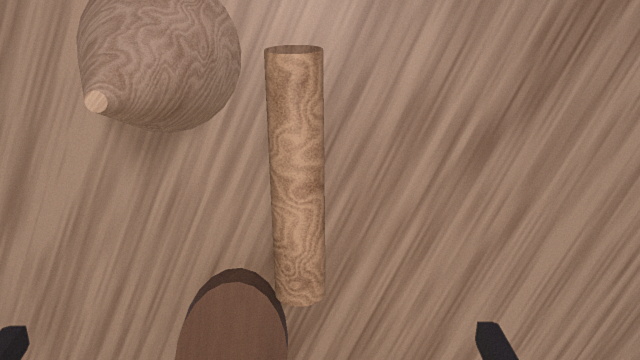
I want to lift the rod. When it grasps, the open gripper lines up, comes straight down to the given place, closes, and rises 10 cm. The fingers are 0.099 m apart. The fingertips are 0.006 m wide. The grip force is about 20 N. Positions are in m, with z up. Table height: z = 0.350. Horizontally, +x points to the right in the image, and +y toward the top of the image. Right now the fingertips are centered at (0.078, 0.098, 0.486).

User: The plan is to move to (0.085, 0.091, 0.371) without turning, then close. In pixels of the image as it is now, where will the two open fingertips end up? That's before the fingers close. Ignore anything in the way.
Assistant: (171, 174) and (412, 174)

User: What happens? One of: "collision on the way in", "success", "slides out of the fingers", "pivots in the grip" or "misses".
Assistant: slides out of the fingers
